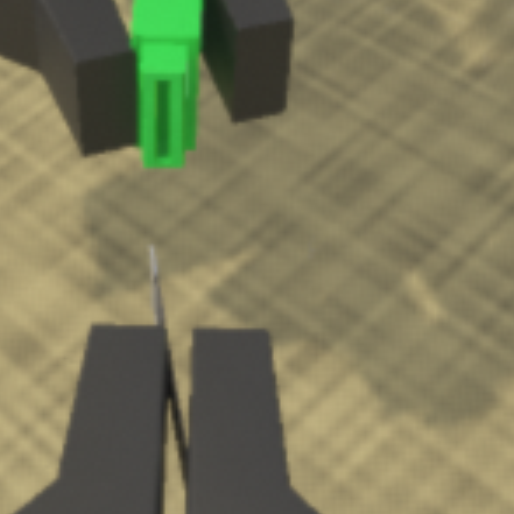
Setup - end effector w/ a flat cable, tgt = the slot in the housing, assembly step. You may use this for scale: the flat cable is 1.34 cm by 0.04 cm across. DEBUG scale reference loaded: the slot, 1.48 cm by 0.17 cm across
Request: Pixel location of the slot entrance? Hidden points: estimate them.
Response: [163, 122]

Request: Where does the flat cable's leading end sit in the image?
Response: [153, 282]

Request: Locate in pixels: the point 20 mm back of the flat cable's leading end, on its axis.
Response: [179, 432]

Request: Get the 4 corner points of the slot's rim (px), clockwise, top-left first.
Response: [155, 82], [169, 82], [169, 160], [156, 160]

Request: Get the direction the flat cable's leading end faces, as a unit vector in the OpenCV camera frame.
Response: [-0.18, -0.77, 0.61]

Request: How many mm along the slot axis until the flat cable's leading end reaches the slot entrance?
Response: 27.5 mm

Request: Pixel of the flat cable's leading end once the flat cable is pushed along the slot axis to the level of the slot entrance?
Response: [164, 109]

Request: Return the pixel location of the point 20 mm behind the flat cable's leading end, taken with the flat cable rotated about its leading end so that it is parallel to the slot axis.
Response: [144, 434]

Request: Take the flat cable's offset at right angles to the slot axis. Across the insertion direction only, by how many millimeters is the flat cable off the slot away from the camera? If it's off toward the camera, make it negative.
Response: -2.5 mm

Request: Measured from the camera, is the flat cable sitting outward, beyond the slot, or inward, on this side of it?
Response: Inward

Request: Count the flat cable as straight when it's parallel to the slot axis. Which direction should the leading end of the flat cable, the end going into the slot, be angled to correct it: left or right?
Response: right

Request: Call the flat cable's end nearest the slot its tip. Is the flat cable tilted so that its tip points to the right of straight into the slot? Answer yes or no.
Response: no

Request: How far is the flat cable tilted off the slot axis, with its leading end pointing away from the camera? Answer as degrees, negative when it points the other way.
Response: 1.2
